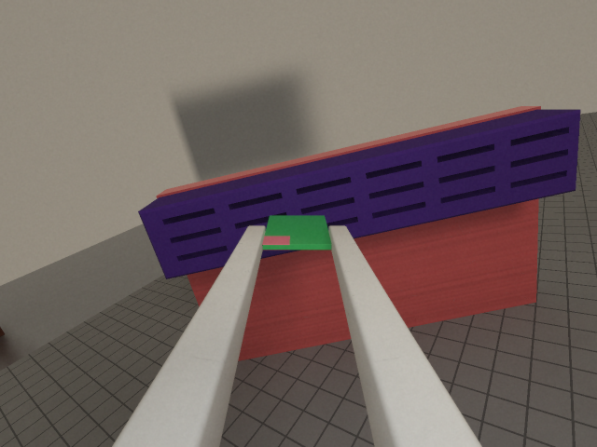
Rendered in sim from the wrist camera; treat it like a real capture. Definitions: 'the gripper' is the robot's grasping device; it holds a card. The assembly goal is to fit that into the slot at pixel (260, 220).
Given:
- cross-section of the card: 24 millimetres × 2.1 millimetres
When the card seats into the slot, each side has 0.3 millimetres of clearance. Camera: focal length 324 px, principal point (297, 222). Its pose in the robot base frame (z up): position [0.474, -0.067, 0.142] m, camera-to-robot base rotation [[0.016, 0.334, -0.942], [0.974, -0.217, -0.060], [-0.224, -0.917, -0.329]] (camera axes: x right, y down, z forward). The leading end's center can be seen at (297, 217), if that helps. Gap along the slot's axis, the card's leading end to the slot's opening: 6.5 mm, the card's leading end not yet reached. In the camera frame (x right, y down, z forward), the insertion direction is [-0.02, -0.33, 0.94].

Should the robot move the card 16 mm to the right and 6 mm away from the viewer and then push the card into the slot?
No. That move goes the wrong way. Twist the card 13° anticlockwise, as seen from its rear end. Shift the card 16 mm to the left and 6 mm away from the viewer. Then slide it straight in.

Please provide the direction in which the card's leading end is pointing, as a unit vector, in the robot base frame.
[-1.00, 0.02, 0.00]

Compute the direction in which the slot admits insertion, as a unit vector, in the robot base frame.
[-1.00, 0.00, 0.00]
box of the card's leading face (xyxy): [269, 215, 324, 219]
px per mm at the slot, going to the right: 2.2
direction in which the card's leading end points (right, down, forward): [0.00, -0.34, 0.94]
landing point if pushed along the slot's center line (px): (296, 213)
